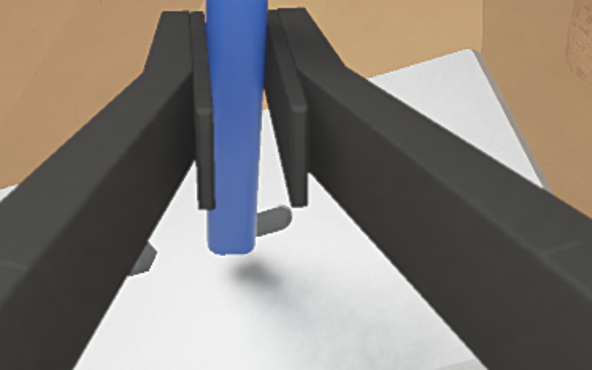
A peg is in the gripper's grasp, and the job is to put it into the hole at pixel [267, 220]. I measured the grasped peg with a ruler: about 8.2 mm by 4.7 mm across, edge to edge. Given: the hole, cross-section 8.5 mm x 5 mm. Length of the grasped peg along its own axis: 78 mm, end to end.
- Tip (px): [231, 242]
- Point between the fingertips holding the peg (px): [234, 50]
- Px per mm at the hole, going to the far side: 4.7
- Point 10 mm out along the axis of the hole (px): [252, 185]
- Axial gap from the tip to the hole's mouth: 5.2 mm
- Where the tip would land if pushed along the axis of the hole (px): [239, 259]
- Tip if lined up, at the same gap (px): [259, 202]
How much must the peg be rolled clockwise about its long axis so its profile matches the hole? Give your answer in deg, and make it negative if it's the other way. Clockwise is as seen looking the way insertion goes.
-5
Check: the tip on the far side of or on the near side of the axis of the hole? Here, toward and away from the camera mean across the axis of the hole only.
Near side
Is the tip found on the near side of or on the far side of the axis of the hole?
Near side
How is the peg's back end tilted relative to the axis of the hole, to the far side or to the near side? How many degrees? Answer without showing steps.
10 degrees to the near side
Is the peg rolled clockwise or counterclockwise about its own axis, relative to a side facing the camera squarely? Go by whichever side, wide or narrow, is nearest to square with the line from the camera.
Counterclockwise
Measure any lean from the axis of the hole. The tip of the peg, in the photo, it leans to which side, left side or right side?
left
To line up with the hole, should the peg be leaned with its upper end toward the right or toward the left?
Its upper end should be leaned toward the left.
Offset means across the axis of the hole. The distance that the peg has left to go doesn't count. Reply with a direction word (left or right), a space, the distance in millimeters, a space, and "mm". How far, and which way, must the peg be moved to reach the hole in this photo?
right 7.3 mm
